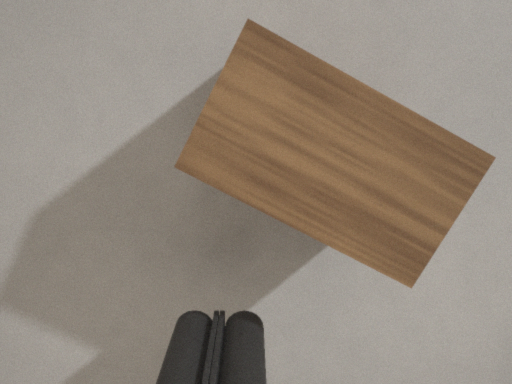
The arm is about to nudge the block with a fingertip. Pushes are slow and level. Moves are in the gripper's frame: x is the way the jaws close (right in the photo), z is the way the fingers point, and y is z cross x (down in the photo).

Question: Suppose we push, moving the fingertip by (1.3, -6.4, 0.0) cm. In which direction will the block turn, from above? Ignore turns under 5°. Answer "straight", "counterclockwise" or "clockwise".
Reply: clockwise
